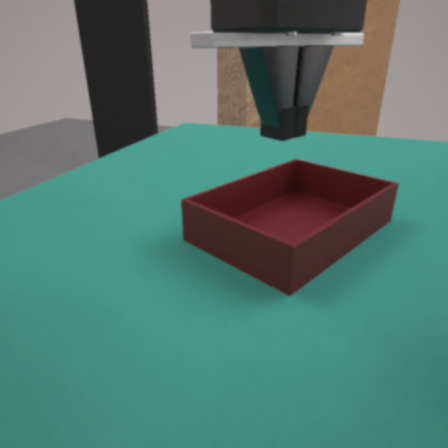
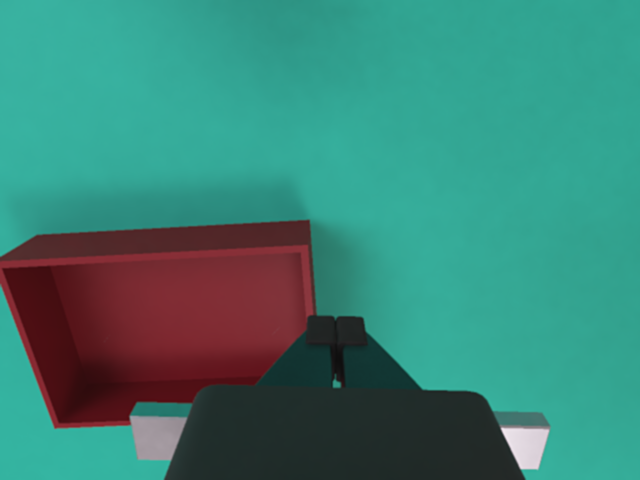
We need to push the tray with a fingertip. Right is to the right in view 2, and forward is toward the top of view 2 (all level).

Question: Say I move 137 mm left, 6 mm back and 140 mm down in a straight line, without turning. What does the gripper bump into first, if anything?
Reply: The tray
